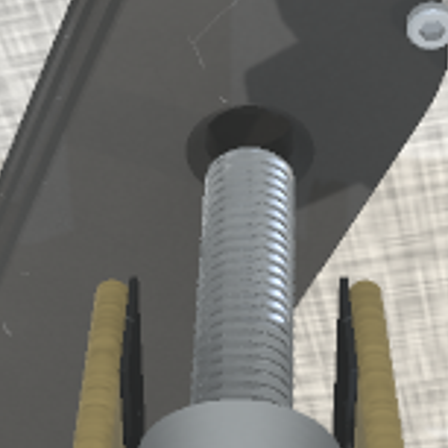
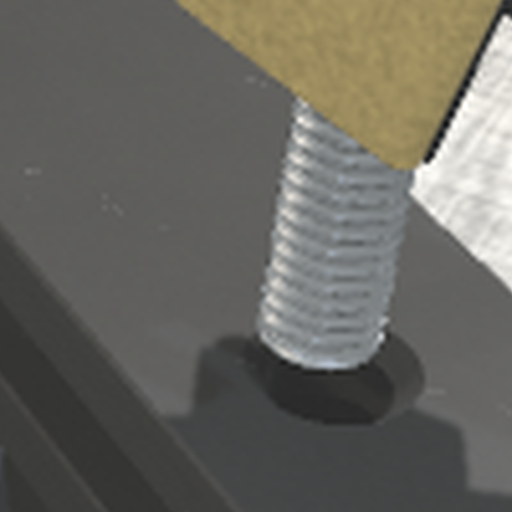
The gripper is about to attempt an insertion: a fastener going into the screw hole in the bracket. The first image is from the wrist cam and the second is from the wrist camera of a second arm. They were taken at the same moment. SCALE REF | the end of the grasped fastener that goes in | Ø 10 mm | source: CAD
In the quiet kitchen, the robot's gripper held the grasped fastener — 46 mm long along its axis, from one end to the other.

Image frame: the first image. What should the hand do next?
Move the fastener 1.8 mm toward the viewer. Then guide it straight in.

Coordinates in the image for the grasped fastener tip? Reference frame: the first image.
(249, 178)

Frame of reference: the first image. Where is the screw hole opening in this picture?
(249, 152)

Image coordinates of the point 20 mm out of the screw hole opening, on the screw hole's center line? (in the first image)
(251, 286)

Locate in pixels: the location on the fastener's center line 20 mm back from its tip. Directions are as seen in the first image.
(245, 313)

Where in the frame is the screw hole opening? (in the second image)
(333, 367)

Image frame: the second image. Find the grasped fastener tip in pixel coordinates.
(318, 334)

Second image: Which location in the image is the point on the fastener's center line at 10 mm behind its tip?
(338, 227)

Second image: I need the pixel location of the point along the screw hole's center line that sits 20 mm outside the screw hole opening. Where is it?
(369, 151)

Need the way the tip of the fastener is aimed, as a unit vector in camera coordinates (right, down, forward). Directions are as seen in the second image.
[-0.14, 0.80, 0.59]

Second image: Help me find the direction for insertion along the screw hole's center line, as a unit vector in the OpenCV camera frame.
[-0.12, 0.79, 0.60]

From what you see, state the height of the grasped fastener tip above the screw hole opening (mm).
2.3

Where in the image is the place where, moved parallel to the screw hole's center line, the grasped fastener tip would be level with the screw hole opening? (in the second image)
(314, 357)

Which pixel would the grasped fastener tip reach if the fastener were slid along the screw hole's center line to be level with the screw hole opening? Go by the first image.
(249, 164)

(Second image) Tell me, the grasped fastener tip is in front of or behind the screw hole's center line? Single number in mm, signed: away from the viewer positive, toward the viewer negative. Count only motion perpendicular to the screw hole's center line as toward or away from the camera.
+0.9

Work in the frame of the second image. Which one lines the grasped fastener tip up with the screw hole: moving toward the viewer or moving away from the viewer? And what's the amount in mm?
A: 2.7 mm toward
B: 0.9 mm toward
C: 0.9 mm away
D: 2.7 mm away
B

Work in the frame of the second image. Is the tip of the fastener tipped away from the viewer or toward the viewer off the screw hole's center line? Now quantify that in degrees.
1° toward
